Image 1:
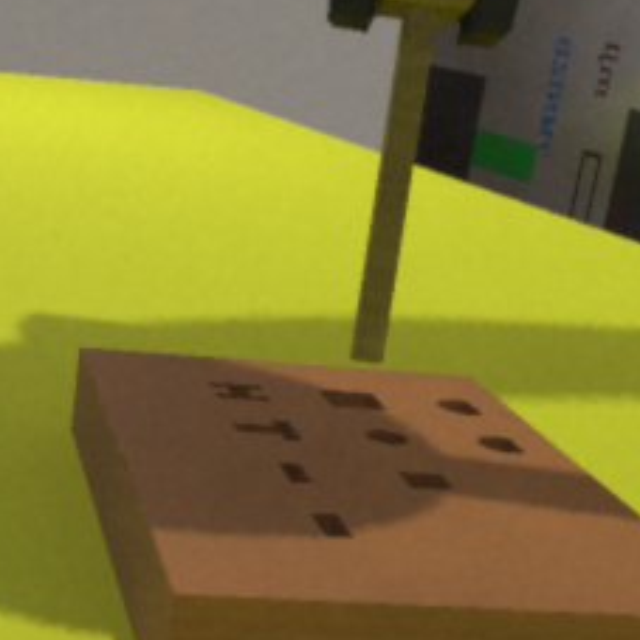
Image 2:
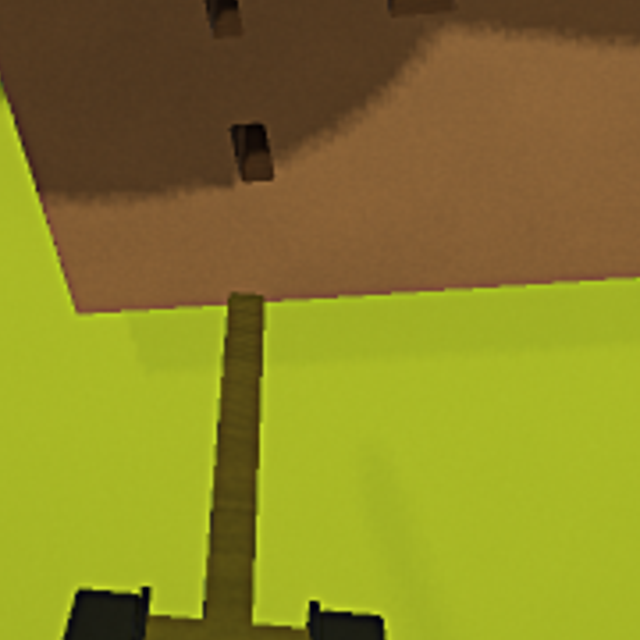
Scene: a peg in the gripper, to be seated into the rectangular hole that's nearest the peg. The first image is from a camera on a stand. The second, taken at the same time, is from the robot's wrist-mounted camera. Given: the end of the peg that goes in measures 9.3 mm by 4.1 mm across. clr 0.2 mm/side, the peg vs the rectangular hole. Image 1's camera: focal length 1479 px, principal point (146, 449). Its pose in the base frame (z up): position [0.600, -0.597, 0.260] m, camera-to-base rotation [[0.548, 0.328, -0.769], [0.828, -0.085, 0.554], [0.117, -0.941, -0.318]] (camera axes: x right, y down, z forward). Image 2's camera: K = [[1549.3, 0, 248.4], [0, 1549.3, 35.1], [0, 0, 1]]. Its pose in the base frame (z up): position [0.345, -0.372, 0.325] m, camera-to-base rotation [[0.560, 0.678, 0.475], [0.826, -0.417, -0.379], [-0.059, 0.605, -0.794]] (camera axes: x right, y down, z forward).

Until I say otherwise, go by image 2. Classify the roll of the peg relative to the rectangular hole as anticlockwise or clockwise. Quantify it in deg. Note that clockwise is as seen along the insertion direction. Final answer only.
Clockwise, 13°
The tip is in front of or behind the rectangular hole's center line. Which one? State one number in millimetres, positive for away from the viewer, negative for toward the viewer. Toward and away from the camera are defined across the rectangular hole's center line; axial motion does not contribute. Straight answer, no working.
2
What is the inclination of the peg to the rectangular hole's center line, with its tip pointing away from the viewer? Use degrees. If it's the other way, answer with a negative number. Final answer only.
14
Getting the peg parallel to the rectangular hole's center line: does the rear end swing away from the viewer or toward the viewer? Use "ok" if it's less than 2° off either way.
Away
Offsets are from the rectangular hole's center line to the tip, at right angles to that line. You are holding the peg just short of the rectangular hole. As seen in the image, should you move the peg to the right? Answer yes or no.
No
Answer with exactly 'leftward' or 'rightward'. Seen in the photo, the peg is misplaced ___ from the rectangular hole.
rightward
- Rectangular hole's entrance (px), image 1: (331, 525)
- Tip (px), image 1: (365, 362)
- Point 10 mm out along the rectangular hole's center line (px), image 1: (341, 463)
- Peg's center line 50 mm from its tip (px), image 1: (419, 13)
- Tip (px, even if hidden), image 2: (243, 326)
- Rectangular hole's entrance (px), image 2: (252, 153)
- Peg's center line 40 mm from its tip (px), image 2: (228, 584)
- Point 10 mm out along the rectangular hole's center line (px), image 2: (247, 208)
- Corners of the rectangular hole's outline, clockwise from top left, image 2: (228, 125), (264, 122), (275, 180), (241, 183)
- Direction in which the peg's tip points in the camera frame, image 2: [0.03, -0.39, 0.92]
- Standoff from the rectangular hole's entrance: 27 mm
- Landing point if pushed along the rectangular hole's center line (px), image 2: (256, 166)
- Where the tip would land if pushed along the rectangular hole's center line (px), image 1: (336, 531)
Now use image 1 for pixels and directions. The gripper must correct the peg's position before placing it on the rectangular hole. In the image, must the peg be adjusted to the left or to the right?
To the left
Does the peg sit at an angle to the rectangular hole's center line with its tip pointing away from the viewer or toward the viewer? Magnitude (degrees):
Toward, 14°
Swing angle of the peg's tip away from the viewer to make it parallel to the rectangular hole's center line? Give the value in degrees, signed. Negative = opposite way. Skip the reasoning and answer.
14
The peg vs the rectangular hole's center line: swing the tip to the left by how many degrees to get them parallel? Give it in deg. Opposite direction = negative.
1
